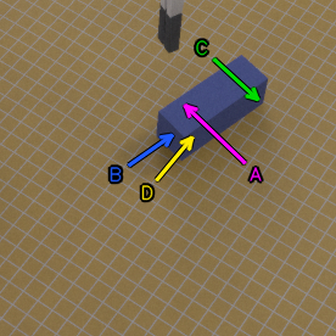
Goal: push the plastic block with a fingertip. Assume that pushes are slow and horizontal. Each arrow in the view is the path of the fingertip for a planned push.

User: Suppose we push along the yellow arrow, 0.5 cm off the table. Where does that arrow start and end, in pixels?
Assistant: From (157, 179) to (191, 138)

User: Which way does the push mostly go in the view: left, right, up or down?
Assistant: up

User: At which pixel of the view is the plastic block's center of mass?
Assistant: (211, 107)

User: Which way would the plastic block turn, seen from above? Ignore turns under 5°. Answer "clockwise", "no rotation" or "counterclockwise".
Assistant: no rotation
